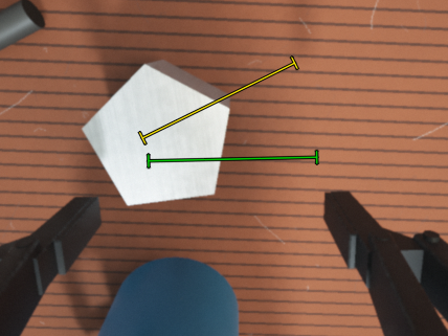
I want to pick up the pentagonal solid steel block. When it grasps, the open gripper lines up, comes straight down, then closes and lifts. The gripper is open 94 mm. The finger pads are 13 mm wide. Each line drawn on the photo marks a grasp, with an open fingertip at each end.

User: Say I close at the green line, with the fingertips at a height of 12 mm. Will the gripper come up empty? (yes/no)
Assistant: yes
